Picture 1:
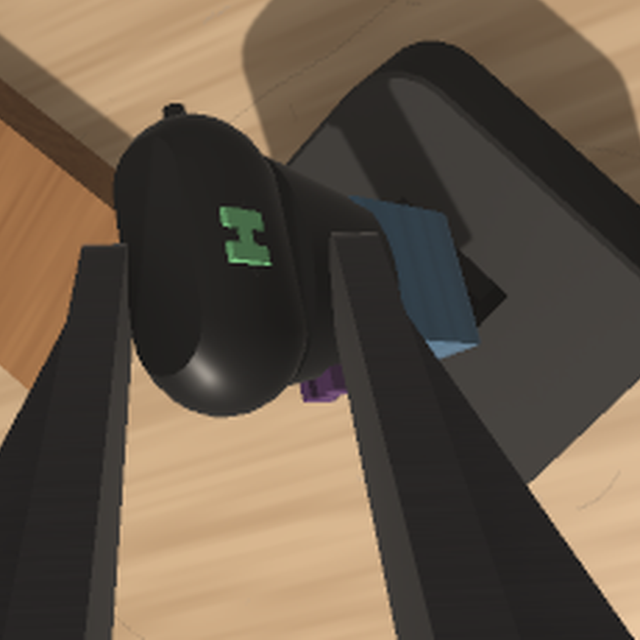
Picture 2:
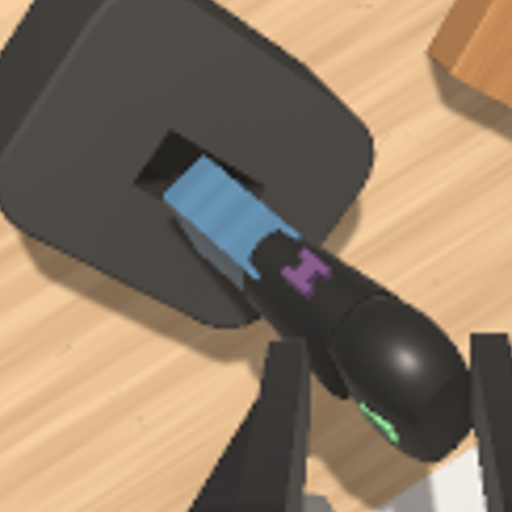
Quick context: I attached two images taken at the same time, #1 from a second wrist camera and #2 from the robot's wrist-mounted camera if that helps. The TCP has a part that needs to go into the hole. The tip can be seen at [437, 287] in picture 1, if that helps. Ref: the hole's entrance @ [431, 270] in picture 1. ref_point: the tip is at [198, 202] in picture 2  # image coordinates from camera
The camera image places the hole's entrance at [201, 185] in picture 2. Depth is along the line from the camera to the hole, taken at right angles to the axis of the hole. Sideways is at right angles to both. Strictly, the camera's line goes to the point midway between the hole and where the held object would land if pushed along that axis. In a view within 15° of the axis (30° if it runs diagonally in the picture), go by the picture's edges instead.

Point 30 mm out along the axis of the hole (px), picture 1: [376, 362]
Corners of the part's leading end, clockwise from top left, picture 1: [398, 237], [445, 217], [480, 341], [429, 360]
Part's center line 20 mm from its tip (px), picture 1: [338, 275]
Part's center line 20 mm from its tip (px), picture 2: [294, 285]
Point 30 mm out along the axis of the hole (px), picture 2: [265, 278]
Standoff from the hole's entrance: 5.4 mm
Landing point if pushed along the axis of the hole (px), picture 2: [188, 187]
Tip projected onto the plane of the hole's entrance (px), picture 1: [445, 273]

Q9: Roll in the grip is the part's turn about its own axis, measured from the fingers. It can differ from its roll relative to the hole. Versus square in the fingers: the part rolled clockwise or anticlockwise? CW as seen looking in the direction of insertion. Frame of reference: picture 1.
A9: Anticlockwise

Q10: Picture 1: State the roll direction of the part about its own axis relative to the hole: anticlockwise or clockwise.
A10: Clockwise

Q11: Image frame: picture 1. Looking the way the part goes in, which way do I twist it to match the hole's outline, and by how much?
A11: Counterclockwise, 22.0°

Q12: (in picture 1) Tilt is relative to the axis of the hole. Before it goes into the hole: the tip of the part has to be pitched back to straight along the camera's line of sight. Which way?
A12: Toward the lens

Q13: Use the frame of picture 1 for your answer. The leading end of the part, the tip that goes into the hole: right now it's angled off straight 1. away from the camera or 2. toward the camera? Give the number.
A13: 1

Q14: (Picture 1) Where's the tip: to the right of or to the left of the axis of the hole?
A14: Right

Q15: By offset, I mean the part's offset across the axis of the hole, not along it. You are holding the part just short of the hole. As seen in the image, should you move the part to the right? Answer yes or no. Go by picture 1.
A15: No

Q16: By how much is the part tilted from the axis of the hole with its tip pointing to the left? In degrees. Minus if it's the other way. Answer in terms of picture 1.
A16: -31.2
